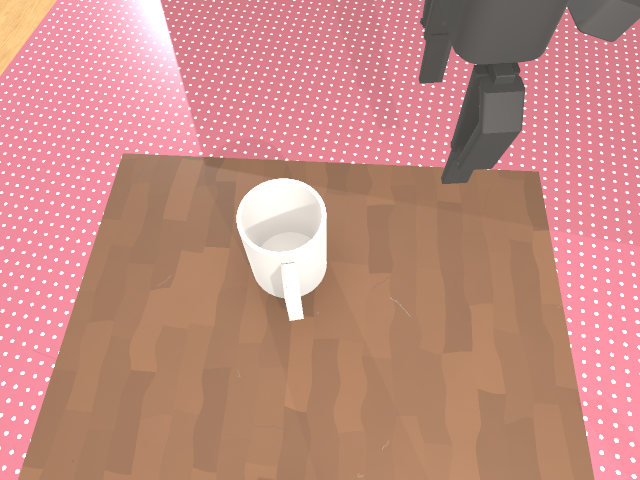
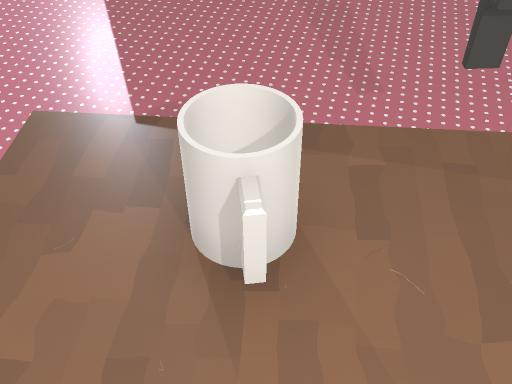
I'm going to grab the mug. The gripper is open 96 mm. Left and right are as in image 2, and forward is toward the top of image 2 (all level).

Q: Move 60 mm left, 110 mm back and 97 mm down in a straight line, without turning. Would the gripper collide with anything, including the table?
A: No.
